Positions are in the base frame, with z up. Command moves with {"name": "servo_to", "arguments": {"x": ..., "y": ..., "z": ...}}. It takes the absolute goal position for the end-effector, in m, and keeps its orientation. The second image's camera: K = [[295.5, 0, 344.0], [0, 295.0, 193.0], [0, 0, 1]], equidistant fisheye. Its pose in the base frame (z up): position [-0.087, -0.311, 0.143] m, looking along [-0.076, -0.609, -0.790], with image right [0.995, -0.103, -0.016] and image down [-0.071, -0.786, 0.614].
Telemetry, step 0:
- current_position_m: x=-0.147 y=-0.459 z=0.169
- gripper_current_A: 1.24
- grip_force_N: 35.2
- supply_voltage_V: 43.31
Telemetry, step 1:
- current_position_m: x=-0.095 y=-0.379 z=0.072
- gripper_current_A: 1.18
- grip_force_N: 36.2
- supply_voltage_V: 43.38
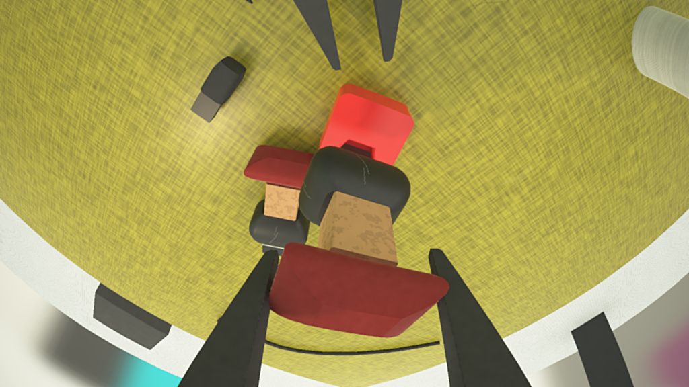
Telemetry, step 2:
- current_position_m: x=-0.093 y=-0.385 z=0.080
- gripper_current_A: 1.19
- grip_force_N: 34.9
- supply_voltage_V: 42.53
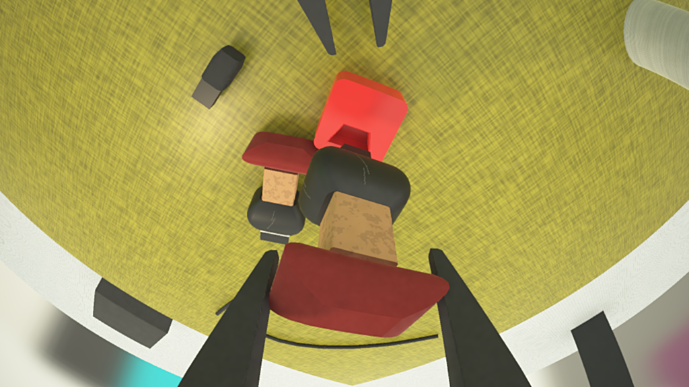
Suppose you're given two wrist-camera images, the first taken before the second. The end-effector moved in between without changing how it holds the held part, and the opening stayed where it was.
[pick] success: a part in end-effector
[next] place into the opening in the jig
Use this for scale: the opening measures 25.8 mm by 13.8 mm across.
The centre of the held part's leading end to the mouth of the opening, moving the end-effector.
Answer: {"name": "servo_to", "arguments": {"x": -0.094, "y": -0.390, "z": 0.052}}
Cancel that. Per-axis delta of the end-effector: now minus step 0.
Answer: x=0.054 y=0.074 z=-0.089
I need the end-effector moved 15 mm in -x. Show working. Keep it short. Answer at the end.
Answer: Now at x=-0.093 y=-0.385 z=0.080
Move by x=-0.015 y=0.000 z=0.000
x: -0.093 - 0.015 = -0.108
y: -0.385 + 0.000 = -0.385
z: 0.080 + 0.000 = 0.080
Answer: {"name": "servo_to", "arguments": {"x": -0.108, "y": -0.385, "z": 0.080}}
